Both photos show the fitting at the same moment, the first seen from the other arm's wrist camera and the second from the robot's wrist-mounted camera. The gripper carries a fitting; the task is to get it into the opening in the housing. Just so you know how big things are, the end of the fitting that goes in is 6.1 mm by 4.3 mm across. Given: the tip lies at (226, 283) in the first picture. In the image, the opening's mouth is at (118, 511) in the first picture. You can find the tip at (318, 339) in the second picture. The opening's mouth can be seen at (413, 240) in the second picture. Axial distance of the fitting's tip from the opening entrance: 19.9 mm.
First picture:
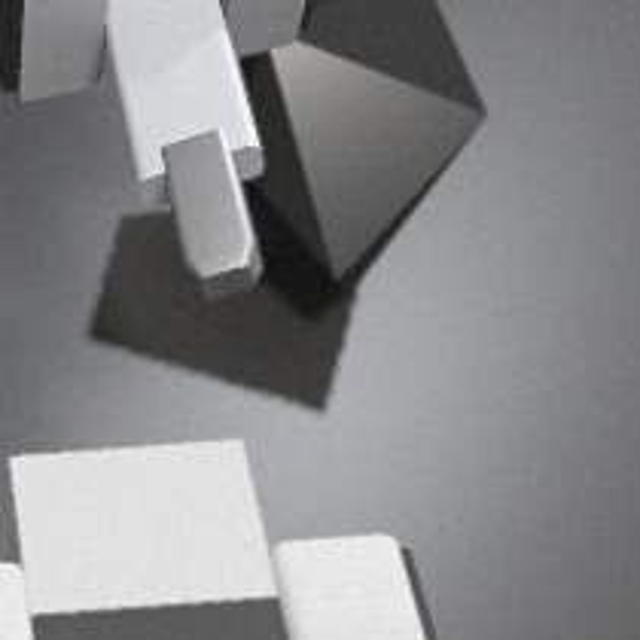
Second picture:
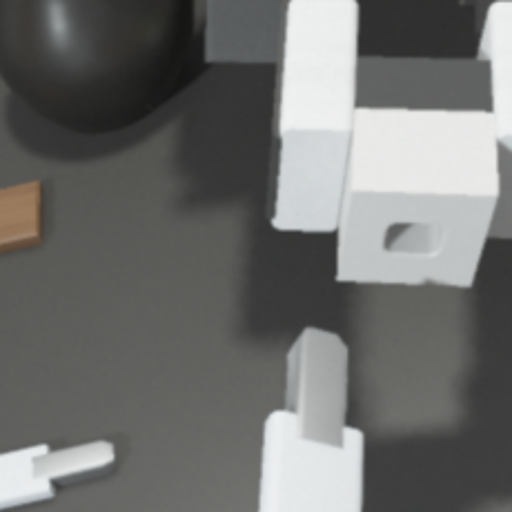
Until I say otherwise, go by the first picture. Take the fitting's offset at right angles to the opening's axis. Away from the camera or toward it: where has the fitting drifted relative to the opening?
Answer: Toward it
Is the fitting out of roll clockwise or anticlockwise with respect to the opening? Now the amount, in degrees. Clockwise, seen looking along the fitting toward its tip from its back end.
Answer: clockwise, 18°
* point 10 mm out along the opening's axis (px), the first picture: (101, 414)
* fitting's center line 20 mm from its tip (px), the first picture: (188, 125)
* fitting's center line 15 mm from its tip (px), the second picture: (313, 445)
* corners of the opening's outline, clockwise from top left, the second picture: (388, 223), (445, 225), (437, 256), (382, 253)
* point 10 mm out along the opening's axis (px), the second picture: (413, 301)
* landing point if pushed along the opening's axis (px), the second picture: (324, 213)
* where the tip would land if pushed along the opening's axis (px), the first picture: (272, 469)
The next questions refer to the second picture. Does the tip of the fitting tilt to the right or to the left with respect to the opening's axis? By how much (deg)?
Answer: 0°
